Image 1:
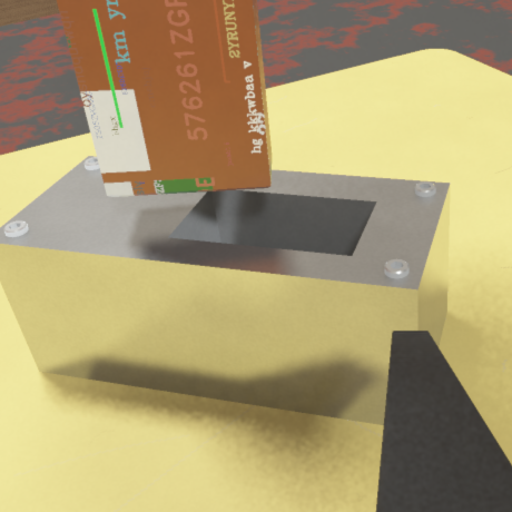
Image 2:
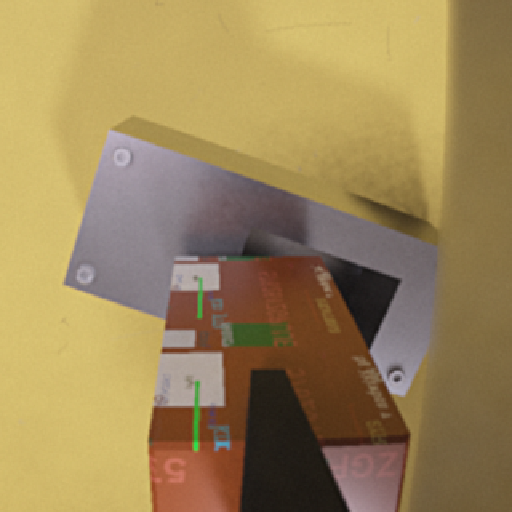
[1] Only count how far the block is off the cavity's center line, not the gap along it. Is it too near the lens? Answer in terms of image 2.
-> Yes

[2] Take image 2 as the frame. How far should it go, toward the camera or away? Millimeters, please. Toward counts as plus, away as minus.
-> -9.2 mm

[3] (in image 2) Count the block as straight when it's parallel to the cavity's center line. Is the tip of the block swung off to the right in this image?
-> No.

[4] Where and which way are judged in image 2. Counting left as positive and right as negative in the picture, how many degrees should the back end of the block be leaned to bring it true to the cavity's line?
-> 1.9°

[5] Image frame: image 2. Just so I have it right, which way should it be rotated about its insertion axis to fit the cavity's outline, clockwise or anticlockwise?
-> Clockwise

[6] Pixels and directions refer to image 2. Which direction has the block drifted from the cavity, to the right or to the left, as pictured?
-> It has drifted to the left.

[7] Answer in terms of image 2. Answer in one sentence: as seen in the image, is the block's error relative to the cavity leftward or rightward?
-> Its error is leftward.
